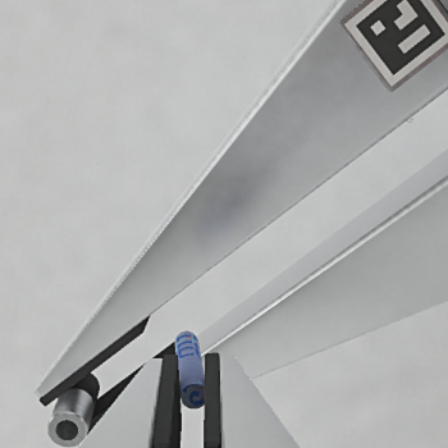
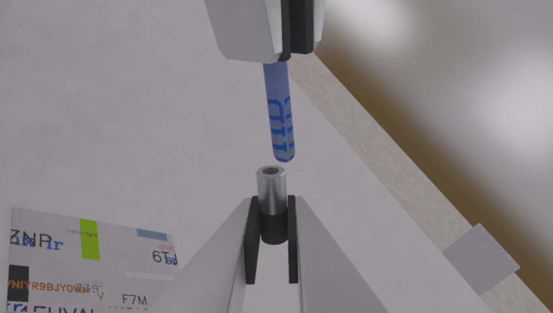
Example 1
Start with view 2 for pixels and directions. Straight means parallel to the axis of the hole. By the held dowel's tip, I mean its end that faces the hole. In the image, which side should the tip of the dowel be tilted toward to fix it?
Left

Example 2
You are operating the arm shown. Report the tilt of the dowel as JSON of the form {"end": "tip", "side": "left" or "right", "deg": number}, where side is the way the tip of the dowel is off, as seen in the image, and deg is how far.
{"end": "tip", "side": "right", "deg": 3}

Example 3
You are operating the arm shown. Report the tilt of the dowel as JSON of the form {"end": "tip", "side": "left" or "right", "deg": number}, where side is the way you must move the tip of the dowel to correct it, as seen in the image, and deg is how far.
{"end": "tip", "side": "left", "deg": 3}

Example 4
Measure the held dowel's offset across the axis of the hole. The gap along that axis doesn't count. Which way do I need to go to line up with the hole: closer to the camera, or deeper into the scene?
Deeper into the scene.

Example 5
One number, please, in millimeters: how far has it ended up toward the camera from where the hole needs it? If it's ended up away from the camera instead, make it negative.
+40.9 mm

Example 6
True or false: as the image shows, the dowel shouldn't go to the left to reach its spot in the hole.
False

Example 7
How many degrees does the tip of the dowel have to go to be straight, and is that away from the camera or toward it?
4°, toward the camera

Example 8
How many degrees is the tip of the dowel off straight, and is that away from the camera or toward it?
4°, away from the camera
